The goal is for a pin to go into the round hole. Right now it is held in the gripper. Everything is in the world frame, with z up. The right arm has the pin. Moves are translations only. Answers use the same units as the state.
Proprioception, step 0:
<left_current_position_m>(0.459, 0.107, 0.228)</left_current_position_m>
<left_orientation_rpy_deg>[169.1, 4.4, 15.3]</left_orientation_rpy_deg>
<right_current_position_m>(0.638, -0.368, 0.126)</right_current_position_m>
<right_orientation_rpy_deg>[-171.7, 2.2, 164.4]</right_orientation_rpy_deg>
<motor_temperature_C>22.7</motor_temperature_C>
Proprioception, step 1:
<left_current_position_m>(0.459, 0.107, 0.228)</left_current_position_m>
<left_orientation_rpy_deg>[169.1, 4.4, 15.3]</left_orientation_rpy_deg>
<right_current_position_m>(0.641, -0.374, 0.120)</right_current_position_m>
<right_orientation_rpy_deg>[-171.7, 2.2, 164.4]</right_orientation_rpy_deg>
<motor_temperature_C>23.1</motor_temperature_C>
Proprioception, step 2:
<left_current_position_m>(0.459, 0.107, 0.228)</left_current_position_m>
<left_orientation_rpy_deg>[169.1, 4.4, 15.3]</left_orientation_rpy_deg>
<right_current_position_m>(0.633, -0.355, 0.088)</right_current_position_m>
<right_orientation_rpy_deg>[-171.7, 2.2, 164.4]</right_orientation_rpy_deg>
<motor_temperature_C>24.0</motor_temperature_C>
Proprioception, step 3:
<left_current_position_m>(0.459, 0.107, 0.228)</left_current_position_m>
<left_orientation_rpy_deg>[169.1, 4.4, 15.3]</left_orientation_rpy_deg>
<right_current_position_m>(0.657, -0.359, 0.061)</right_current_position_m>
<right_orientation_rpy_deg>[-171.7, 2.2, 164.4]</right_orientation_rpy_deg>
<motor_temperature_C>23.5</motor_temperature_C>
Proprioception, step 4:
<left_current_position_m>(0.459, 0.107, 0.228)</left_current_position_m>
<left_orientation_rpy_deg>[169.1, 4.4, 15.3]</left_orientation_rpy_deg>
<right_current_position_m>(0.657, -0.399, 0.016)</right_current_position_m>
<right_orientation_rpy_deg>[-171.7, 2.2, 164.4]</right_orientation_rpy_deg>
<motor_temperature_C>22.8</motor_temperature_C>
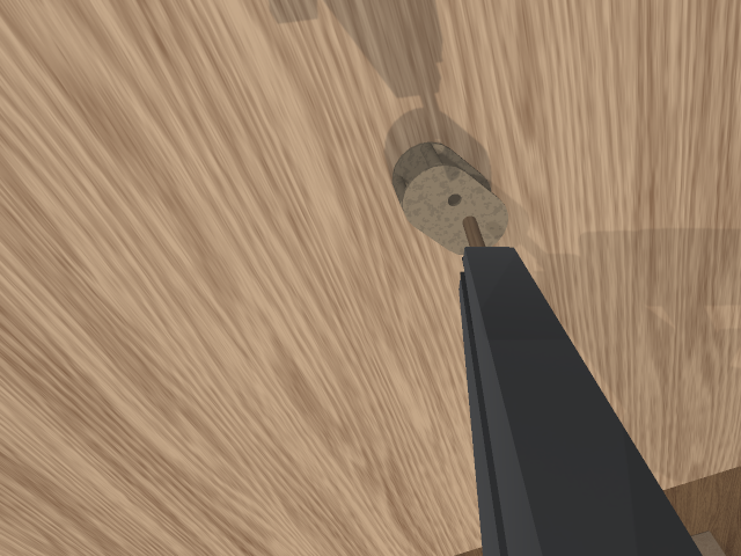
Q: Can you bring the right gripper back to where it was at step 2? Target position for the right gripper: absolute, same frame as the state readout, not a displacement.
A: (0.633, -0.355, 0.088)

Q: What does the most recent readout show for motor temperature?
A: 22.8 C

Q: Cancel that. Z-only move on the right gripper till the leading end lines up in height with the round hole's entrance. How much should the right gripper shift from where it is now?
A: (0.000, 0.000, -0.017)

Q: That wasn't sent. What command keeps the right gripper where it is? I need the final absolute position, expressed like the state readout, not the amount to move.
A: (0.657, -0.399, 0.016)
